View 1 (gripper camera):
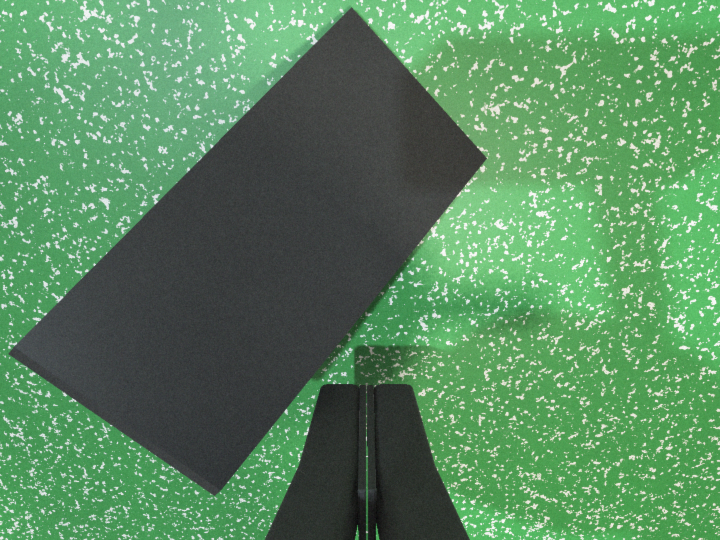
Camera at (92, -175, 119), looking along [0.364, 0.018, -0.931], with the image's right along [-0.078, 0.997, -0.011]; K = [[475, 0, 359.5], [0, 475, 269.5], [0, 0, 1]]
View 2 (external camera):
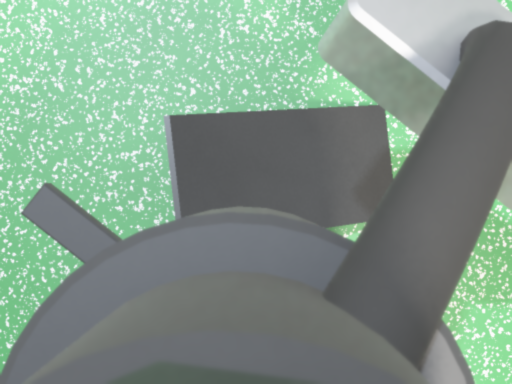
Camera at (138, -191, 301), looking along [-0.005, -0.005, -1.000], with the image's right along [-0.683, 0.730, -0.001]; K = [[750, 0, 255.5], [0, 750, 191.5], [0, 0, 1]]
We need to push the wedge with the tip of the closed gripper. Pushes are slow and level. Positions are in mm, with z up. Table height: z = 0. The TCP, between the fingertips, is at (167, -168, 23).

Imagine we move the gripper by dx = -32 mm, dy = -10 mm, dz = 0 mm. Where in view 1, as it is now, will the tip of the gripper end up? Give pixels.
(332, 291)

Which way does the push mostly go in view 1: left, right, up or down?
up

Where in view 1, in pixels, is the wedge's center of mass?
(257, 264)

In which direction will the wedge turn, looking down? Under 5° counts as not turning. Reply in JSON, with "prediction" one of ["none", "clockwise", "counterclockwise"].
{"prediction": "counterclockwise"}
